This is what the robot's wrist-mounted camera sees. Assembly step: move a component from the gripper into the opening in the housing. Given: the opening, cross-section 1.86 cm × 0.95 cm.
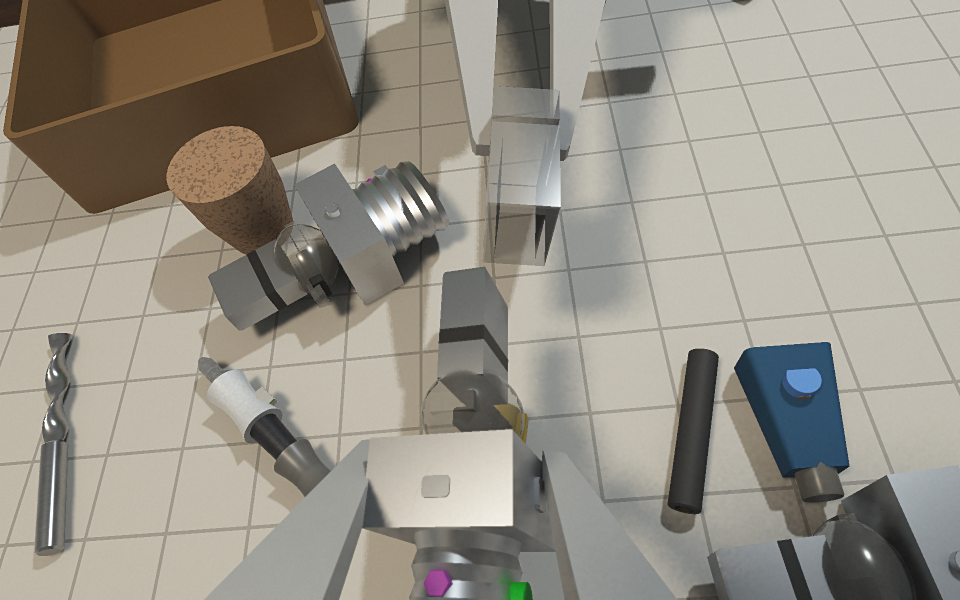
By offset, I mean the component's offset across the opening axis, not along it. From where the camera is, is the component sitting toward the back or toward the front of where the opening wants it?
back

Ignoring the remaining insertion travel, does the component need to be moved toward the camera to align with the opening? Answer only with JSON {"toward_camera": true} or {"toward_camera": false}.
{"toward_camera": true}

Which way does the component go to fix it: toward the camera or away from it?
Toward the camera, 5.7 mm.

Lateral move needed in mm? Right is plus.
8.5 mm

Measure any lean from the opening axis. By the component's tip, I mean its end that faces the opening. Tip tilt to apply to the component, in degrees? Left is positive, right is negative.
-2°

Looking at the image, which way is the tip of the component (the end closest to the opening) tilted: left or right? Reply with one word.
left

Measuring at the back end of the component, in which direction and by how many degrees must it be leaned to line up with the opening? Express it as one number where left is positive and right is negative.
+2°

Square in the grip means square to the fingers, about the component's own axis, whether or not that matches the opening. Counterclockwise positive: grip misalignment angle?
+19°

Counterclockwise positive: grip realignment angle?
-19°

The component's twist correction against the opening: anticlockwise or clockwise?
The twist correction is clockwise.

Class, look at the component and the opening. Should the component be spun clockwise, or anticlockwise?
clockwise

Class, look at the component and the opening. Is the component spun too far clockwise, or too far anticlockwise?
anticlockwise
